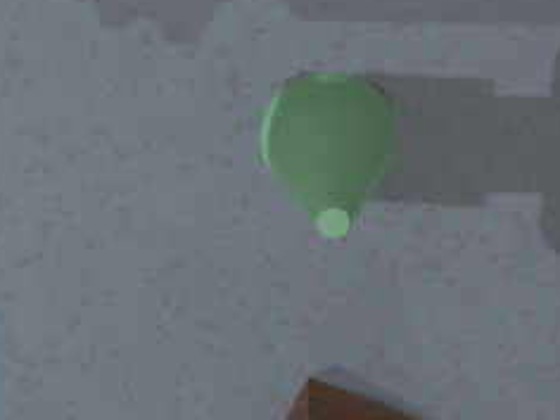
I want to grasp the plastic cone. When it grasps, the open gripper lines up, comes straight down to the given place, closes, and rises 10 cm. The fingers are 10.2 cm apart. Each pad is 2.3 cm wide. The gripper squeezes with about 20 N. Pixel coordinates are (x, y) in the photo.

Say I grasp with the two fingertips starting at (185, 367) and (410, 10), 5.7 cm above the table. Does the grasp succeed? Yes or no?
No
